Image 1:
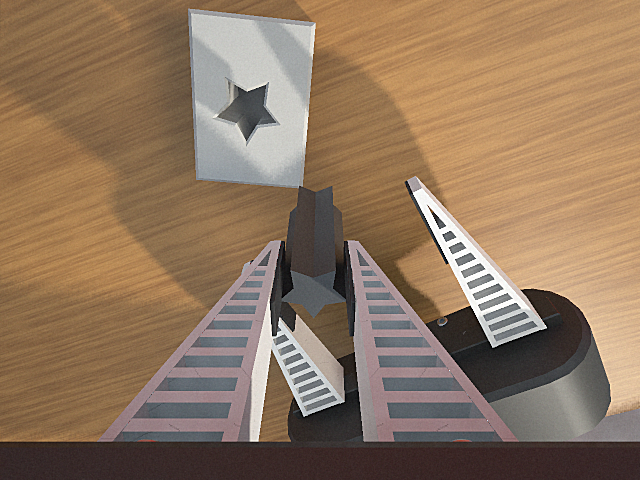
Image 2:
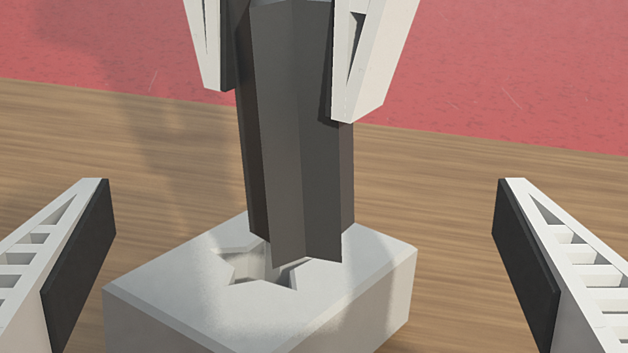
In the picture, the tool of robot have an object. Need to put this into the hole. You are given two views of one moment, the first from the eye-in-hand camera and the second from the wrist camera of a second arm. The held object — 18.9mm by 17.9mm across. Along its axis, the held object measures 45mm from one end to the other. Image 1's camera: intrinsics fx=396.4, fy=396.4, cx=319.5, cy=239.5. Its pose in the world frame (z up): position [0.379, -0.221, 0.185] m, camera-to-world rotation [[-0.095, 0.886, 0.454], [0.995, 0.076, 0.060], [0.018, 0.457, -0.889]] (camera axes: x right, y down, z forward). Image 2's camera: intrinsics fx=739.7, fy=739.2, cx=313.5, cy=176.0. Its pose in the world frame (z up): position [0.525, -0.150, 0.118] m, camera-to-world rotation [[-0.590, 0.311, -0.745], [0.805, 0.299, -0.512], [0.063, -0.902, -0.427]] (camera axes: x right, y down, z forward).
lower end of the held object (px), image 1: [315, 205]
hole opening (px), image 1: [246, 110]
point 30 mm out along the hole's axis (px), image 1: [232, 125]
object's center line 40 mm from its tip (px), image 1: [313, 280]
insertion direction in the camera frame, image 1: [-0.02, -0.46, 0.89]
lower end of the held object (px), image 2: [303, 237]
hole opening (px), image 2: [263, 261]
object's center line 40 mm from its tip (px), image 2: [290, 19]
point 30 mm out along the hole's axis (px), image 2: [267, 145]
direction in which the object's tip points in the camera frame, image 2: [0.04, 0.84, 0.54]
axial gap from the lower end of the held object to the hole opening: 2.9 cm
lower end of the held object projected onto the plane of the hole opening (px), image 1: [315, 179]

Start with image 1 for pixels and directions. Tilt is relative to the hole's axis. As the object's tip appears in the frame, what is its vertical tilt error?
Tip tilted up

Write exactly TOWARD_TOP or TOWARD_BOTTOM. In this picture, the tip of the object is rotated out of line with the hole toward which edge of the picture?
TOWARD_TOP

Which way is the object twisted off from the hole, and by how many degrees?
Counterclockwise, 5°

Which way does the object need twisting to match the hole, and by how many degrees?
Clockwise, 5°

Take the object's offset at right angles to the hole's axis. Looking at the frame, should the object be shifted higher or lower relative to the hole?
Higher

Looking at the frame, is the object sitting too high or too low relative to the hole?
Too low

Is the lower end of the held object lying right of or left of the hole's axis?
right

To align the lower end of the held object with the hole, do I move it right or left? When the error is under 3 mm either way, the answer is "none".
left

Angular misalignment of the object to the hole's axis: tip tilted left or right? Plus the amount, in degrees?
right, 1 degree

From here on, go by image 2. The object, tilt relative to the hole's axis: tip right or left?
right

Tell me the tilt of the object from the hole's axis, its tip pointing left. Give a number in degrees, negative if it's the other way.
-6

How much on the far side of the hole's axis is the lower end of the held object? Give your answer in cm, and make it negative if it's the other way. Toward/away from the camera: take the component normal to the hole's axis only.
-3.8
